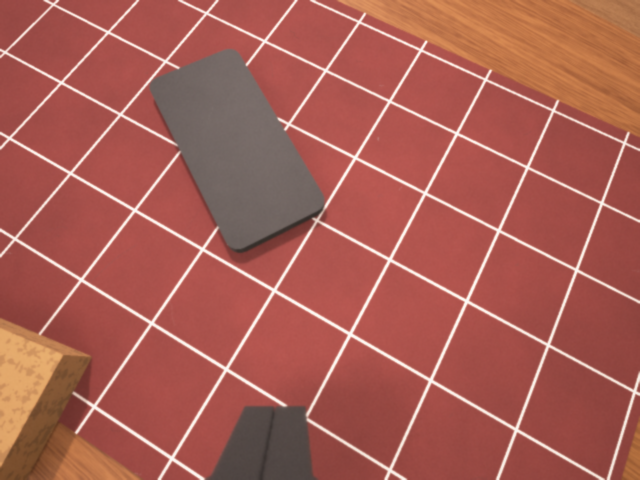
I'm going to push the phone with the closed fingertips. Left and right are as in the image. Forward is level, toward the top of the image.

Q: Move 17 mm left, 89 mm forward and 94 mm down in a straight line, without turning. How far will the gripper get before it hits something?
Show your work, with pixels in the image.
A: Path of the gripper's tip: (274, 429) to (263, 234)
Height above the table: 119 mm to 25 mm
Nothing is in the way.
Answer: All the way
